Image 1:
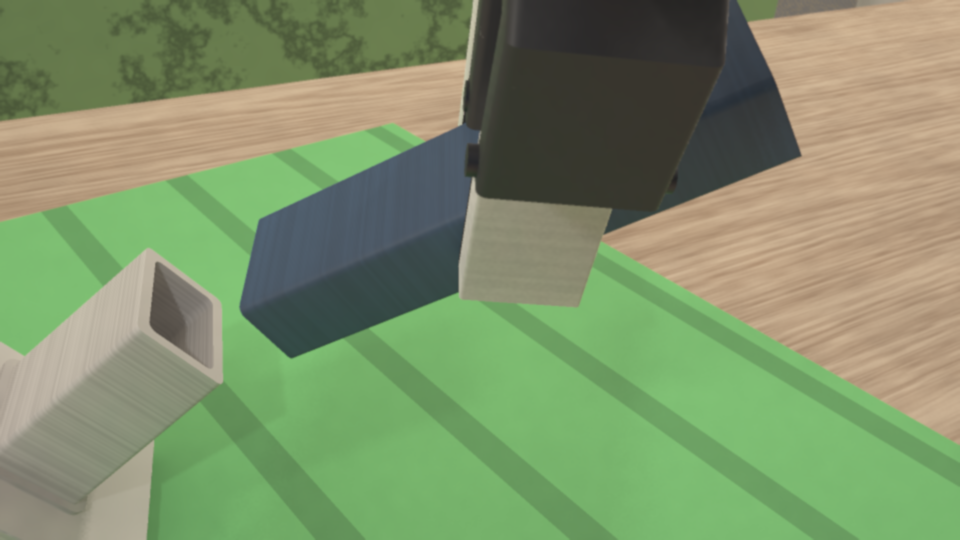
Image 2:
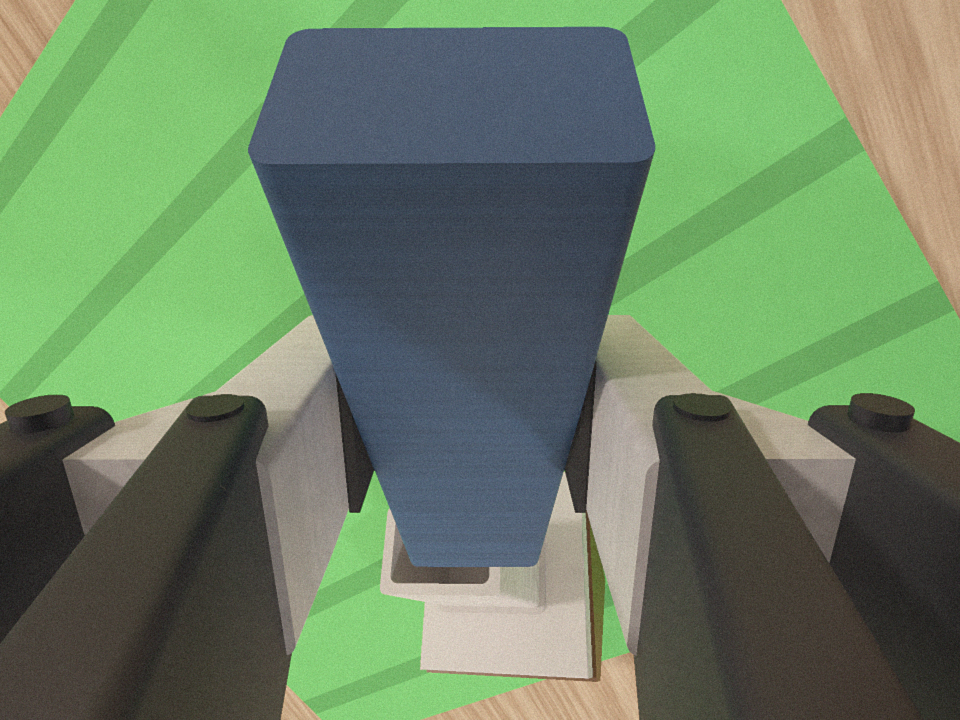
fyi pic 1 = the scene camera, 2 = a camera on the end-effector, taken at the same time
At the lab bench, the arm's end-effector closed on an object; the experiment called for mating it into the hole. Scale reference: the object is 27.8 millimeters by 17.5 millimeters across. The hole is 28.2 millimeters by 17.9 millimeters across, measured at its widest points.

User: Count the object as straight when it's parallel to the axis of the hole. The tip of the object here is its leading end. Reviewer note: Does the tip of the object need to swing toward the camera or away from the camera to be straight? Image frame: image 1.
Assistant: The tip needs to swing 12.3° toward the camera.
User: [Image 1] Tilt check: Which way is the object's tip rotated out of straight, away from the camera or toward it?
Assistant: The tip is rotated 12.3° away from the camera.
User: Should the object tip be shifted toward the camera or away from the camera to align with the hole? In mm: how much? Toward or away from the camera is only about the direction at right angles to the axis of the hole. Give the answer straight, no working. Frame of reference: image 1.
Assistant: Away, 16.6 mm
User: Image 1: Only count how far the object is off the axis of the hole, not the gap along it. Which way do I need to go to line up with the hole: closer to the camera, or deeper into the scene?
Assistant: Deeper into the scene.
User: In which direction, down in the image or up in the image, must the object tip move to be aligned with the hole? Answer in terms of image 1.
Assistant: Up
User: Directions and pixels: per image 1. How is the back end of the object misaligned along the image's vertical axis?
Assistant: Tilted down
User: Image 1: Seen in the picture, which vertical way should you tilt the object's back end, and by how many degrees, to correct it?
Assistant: Up, 14.3°
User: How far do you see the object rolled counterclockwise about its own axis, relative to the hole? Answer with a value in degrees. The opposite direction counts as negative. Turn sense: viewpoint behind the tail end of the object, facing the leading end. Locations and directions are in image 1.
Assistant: 3.1
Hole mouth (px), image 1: x=183, y=313
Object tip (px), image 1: x=276, y=286
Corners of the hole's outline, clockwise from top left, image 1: x=155, y=258, x=213, y=301, x=213, y=372, x=148, y=327
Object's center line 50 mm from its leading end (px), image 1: x=489, y=194
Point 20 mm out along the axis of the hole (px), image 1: x=246, y=259
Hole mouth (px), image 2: x=440, y=548
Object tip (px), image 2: x=474, y=526
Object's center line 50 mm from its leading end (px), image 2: x=469, y=421
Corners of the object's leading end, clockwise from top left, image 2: x=414, y=488, x=535, y=488, x=539, y=566, x=409, y=566
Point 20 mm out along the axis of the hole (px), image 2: x=410, y=536
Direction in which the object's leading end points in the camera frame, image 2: [0.01, 0.55, 0.83]
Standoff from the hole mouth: 26.9 mm
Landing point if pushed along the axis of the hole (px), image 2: x=506, y=544
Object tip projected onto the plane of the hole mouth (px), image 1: x=183, y=364
